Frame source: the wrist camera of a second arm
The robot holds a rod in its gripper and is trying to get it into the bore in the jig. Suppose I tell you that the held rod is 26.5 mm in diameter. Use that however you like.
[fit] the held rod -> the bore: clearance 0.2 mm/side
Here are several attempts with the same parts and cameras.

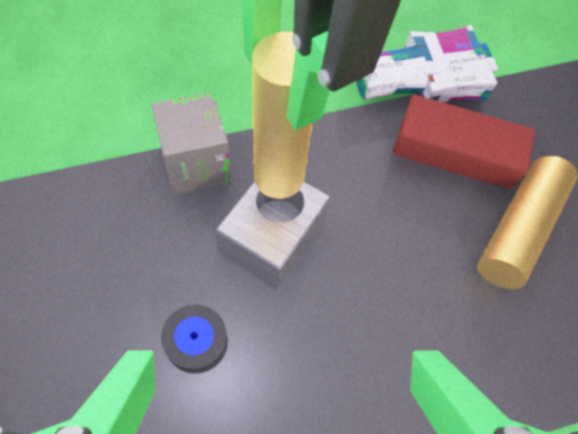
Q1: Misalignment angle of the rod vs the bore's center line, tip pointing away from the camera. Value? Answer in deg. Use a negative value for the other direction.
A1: 1
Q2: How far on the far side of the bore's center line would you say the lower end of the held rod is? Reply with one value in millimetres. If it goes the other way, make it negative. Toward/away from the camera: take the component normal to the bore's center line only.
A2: 6.0
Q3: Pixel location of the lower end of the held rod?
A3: (279, 176)
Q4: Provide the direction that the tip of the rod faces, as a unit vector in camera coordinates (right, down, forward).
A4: [-0.01, 0.39, 0.92]

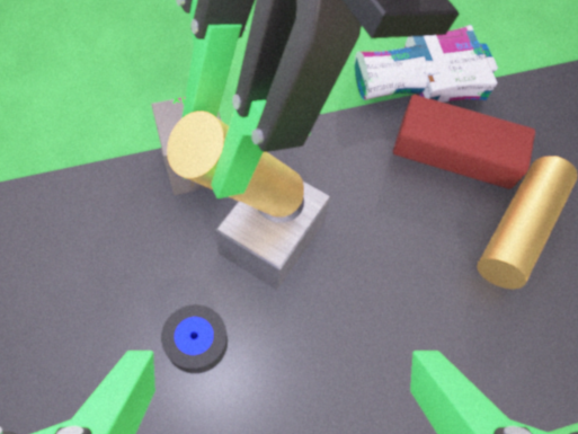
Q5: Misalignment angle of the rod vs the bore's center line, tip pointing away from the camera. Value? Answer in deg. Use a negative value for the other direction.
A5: 20
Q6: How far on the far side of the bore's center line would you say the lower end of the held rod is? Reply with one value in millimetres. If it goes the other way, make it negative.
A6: 0.1
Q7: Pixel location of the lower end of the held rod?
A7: (281, 192)
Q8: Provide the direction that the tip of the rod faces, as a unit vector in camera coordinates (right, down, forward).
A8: [0.45, 0.10, 0.89]
